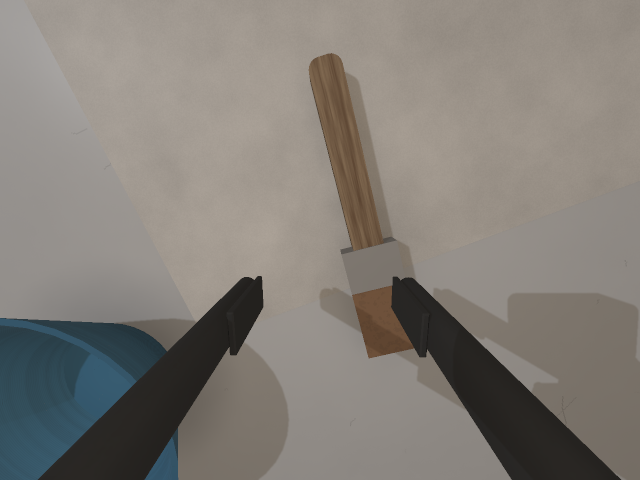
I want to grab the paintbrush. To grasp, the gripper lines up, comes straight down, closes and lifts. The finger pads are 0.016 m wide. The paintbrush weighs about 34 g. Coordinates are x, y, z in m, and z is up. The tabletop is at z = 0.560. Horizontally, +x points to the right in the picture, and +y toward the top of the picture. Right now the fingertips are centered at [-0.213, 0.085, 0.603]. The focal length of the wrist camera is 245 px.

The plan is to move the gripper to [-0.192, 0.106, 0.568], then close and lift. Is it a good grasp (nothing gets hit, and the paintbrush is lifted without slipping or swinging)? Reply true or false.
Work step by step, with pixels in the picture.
Open fingertips: [311, 235] and [414, 234]
Their height above the table: 0.008 m
Way in: clear.
The fingers overlap it by 0.005 m from their tips.
Width at the pads: 0.029 m
Once gripped, the pads press on it about 10° from head-on.
Weight: about 34 g
Center of mass: [365, 237], 0.002 m horizontally from the middle of where it's gripped
The pads can hold that.
Answer: true

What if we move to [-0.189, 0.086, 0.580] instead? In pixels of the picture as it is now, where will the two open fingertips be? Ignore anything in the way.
[315, 274] and [424, 274]

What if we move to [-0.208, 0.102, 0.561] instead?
[286, 239] and [383, 239]

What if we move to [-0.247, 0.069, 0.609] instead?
[188, 327] and [319, 328]

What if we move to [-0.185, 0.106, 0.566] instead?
[323, 234] and [425, 234]
